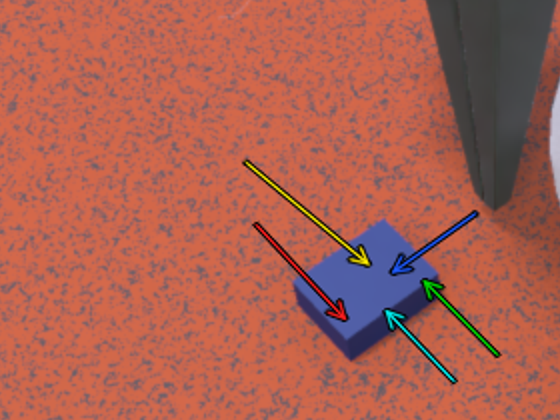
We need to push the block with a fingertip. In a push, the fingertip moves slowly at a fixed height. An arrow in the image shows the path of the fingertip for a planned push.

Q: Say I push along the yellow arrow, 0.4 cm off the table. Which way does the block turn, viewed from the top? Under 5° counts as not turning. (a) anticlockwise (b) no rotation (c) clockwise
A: c
